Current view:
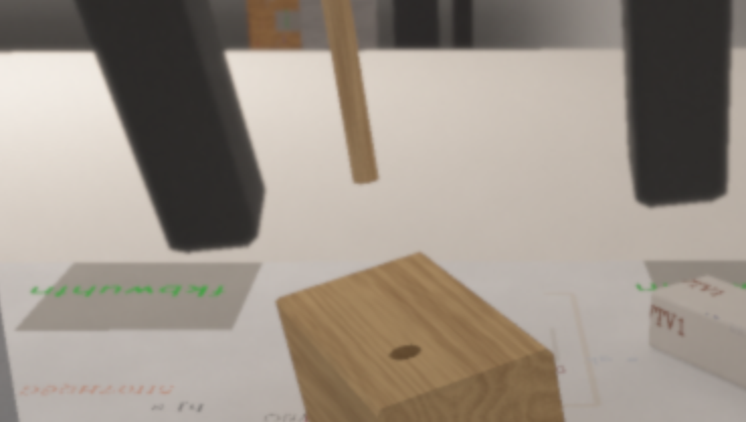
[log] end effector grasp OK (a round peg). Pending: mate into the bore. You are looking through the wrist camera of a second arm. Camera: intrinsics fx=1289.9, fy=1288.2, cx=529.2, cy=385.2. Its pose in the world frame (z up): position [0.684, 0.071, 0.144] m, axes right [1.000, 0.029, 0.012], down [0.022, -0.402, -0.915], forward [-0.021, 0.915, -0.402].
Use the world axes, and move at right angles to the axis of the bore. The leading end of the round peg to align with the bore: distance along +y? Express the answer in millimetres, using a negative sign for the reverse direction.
+0.1
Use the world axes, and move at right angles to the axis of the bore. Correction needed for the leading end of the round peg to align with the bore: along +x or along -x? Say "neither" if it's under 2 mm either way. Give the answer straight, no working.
neither
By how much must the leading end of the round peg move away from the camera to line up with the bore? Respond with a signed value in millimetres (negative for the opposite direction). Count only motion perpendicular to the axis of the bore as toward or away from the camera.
+0.1
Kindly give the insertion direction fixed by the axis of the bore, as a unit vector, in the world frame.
[0.16, 0.08, -0.98]
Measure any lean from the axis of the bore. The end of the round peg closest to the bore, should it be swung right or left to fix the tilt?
It should be swung right.
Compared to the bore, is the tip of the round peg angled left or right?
Left.
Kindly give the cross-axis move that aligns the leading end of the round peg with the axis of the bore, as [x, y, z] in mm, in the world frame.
[0.1, 0.1, 0.0]
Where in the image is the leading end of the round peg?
[365, 179]
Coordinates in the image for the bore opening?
[405, 352]
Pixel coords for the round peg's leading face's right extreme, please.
[379, 177]
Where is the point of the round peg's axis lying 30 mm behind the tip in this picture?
[339, 25]
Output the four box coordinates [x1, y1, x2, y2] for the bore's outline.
[389, 344, 421, 360]
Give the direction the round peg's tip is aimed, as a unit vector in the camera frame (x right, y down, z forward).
[0.10, 0.88, 0.46]
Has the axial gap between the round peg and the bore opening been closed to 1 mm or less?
no
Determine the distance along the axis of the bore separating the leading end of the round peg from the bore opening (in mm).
38.4 mm
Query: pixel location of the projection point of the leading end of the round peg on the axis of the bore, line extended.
[366, 179]
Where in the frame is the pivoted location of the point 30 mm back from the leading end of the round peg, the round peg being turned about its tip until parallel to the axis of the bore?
[331, 26]
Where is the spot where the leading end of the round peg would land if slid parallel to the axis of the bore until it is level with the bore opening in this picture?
[404, 352]
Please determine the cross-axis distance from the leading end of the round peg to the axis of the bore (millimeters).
0.1 mm
